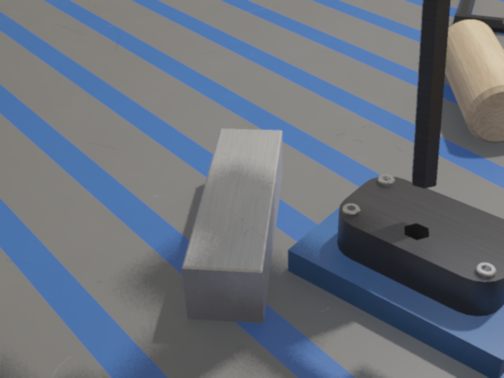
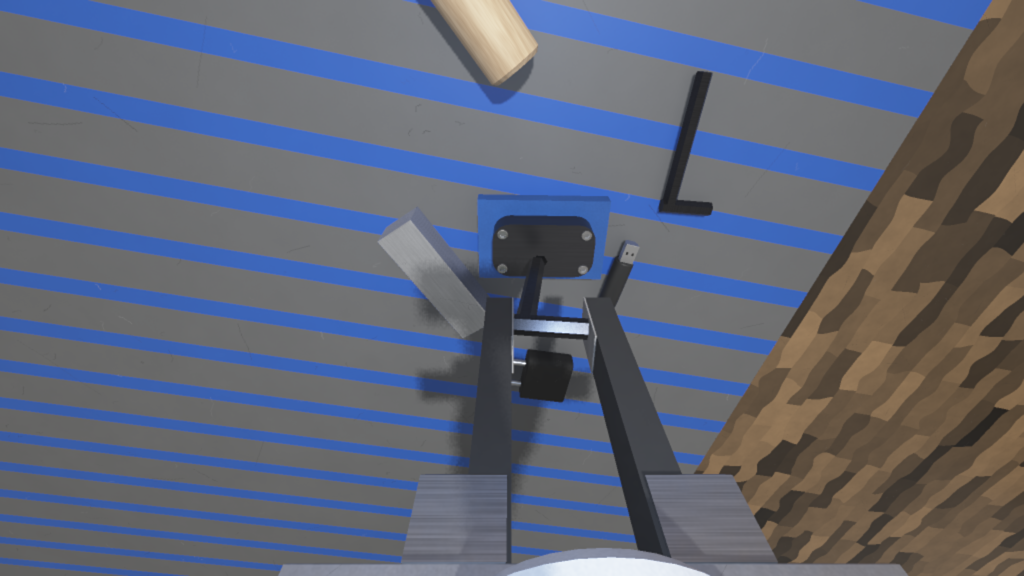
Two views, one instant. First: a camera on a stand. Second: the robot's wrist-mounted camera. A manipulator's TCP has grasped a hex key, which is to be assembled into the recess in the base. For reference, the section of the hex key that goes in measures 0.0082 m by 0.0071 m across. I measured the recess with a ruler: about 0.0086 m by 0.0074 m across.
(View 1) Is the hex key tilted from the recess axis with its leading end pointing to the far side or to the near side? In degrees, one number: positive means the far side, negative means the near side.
-9
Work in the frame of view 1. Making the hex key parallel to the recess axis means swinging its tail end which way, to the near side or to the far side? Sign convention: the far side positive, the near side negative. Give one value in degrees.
-9
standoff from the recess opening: 13.6 mm
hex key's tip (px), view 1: (423, 183)
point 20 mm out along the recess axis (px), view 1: (423, 178)
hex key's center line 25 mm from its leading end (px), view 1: (429, 105)
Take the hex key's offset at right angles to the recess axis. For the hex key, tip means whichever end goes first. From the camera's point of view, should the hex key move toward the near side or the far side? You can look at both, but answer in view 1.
Toward the near side.
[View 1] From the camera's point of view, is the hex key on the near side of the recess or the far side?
The far side.
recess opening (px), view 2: (539, 261)
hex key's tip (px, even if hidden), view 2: (537, 263)
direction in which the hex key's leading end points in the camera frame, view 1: [0.04, 0.90, 0.43]
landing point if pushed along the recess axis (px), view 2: (535, 252)
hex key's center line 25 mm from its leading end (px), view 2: (533, 281)
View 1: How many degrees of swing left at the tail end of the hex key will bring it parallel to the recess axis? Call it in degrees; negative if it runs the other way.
-3
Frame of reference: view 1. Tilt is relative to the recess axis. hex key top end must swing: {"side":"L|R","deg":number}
{"side":"R","deg":3}
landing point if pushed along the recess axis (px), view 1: (418, 218)
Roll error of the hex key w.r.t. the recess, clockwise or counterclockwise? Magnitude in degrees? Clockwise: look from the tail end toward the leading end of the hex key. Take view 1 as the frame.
1° counterclockwise
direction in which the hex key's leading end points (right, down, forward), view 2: [0.12, -0.40, 0.91]
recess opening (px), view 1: (416, 231)
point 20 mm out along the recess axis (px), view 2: (542, 279)
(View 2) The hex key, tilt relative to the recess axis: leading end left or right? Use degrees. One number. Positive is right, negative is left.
6
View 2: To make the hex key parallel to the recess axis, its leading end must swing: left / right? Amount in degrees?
6° left
